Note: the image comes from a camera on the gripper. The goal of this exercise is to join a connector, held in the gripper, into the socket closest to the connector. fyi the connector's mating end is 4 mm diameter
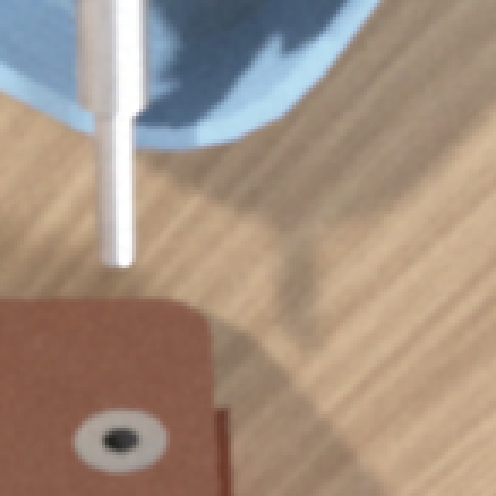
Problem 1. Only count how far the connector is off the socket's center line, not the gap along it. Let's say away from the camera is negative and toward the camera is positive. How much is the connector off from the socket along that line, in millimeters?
-2 mm
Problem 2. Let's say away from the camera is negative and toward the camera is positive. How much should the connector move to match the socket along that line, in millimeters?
+2 mm
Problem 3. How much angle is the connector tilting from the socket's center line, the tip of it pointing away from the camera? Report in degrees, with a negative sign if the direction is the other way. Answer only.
-5
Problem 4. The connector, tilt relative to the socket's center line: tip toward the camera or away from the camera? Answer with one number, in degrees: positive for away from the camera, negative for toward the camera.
-5
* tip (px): (116, 260)
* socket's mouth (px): (121, 440)
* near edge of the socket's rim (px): (121, 453)
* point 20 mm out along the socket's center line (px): (115, 294)
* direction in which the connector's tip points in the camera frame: [-0.01, 0.85, 0.52]
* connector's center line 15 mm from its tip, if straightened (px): (111, 133)
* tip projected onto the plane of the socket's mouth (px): (122, 426)
